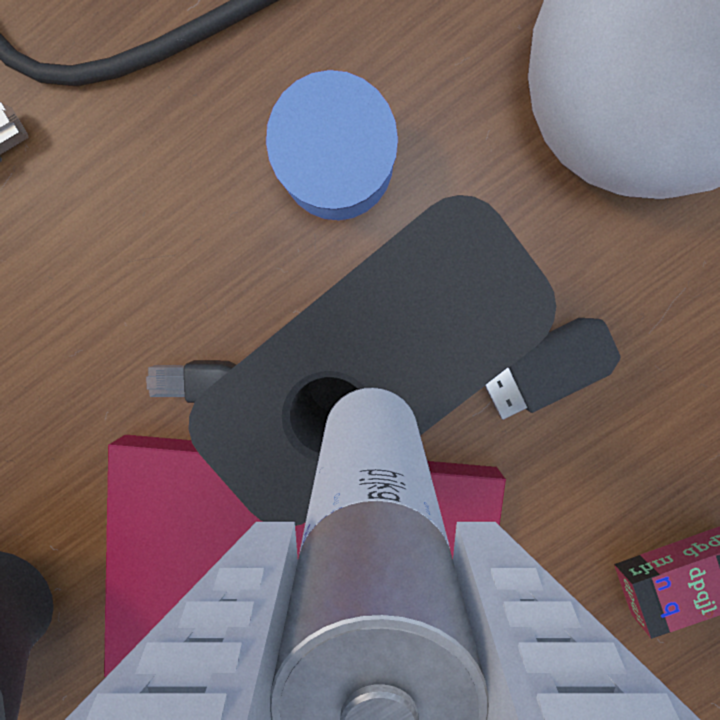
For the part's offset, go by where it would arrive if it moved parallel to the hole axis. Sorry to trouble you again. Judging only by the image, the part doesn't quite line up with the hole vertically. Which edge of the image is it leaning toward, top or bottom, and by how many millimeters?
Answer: Top, 2 mm
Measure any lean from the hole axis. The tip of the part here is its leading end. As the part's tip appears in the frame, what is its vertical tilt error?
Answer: Tip tilted up
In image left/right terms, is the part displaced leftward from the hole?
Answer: No
